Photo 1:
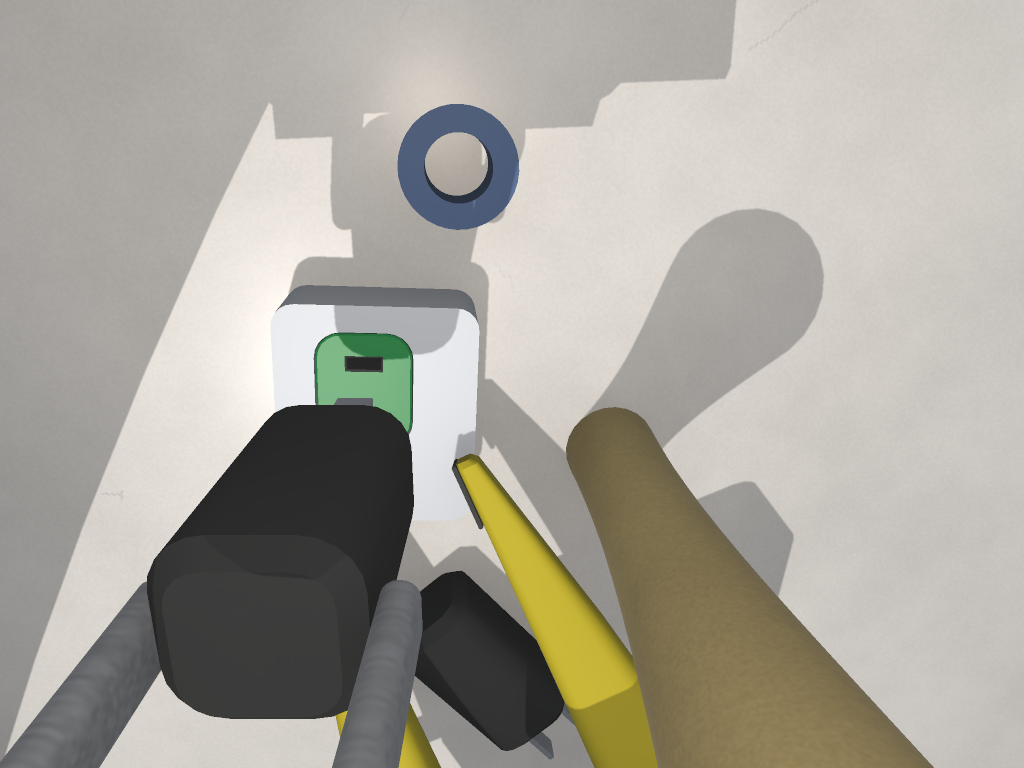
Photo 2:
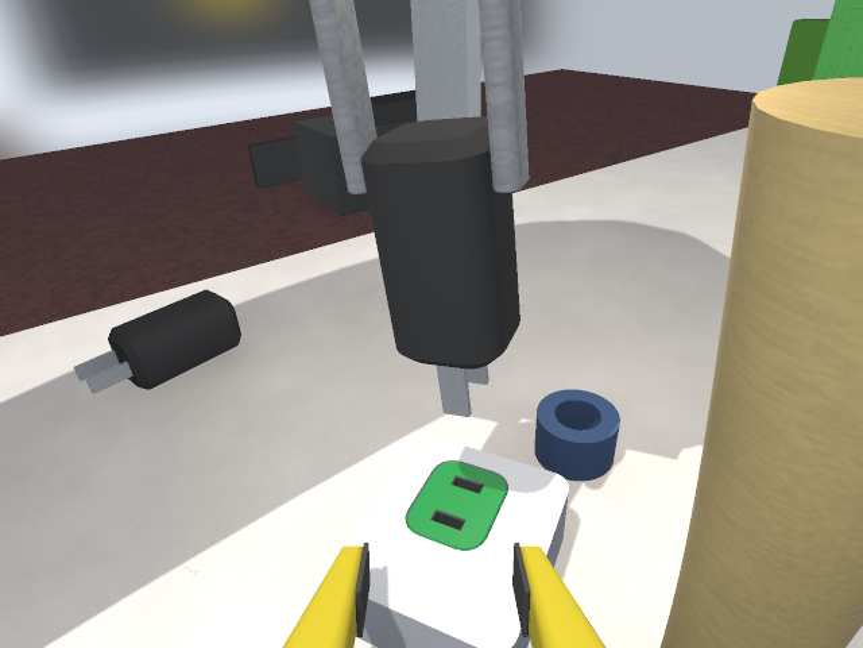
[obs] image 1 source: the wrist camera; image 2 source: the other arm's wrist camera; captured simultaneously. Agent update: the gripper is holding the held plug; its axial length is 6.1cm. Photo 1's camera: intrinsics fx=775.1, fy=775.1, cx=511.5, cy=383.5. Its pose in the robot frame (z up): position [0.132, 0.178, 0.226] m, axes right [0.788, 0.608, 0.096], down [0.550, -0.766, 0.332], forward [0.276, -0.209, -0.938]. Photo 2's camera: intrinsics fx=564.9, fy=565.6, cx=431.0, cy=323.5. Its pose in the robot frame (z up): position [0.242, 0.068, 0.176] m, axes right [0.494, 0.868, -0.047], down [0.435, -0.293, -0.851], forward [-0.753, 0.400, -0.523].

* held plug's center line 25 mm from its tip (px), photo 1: (327, 495)
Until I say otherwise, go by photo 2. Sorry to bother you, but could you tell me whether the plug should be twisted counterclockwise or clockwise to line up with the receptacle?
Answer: Clockwise
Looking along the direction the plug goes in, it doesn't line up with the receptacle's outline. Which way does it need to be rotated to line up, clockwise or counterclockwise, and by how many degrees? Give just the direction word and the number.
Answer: clockwise 3
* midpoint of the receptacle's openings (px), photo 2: (458, 501)
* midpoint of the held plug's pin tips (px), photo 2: (467, 397)
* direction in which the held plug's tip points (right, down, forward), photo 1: [0.00, -0.33, 0.95]
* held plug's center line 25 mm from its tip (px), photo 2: (455, 303)
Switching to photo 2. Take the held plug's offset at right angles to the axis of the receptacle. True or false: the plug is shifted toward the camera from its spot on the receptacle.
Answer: False
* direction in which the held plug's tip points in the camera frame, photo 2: [0.13, 0.87, 0.48]
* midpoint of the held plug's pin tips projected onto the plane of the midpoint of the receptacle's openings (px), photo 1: (371, 376)
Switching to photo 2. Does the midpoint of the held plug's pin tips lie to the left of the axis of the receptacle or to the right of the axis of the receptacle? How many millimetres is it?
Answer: 2.9 mm right
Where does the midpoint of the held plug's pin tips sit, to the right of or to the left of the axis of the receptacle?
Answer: right
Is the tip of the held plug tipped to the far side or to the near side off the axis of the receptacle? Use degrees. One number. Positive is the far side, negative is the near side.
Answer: -2
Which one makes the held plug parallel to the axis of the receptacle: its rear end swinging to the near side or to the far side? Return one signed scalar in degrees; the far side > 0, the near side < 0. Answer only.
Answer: -2
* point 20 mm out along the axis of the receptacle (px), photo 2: (456, 444)
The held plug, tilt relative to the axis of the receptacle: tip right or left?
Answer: right
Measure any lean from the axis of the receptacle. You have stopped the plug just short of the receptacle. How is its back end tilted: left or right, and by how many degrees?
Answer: Left, 5°
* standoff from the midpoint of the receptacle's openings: 32.4 mm
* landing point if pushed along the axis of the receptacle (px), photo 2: (468, 493)
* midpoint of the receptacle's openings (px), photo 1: (364, 391)
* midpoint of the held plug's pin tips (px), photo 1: (358, 433)
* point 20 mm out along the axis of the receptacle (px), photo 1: (356, 425)
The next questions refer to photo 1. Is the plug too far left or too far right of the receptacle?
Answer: right
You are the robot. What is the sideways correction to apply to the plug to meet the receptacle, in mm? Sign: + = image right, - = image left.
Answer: -0.8 mm
